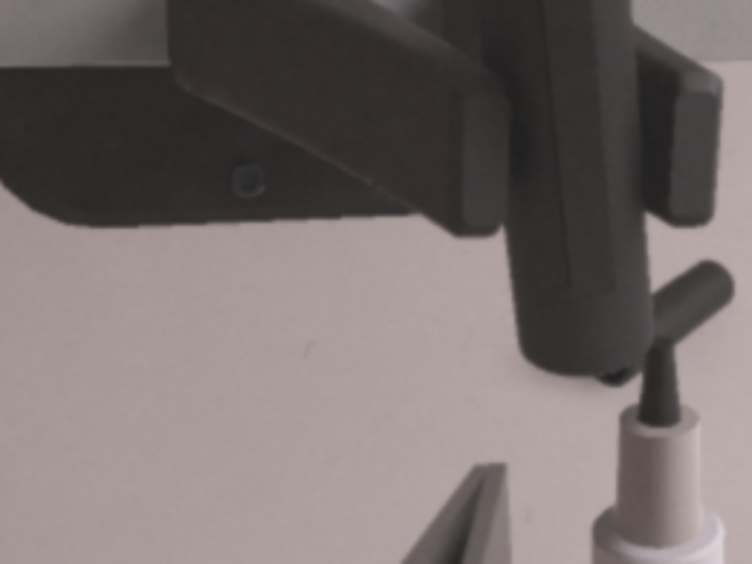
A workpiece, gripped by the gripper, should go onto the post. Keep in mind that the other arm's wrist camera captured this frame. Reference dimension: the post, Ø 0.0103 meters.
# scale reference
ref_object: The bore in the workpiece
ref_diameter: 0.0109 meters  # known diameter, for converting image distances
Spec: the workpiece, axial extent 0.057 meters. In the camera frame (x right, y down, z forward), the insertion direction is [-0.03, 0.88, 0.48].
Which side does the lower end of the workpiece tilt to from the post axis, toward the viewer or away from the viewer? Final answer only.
Away
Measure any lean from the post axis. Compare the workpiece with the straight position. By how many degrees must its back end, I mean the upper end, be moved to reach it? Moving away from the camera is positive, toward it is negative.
+10°
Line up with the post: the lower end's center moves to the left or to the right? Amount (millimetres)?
8.2 mm right
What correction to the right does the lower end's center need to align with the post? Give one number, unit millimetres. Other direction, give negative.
8.2
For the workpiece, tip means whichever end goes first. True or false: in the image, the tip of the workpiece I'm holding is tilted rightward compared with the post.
True
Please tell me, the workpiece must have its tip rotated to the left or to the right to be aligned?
To the left.
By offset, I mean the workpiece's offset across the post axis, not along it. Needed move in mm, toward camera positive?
-6.1 mm
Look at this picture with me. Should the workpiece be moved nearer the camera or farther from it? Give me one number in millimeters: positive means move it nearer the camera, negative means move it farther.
-6.1 mm
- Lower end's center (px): (586, 339)
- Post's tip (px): (660, 342)
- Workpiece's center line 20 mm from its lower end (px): (570, 177)
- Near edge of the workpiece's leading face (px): (585, 379)
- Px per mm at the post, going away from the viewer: 3.8
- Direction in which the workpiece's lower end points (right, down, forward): [0.04, 0.78, 0.62]
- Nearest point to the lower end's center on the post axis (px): (660, 316)
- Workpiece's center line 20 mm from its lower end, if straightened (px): (584, 162)
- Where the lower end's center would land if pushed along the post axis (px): (586, 365)
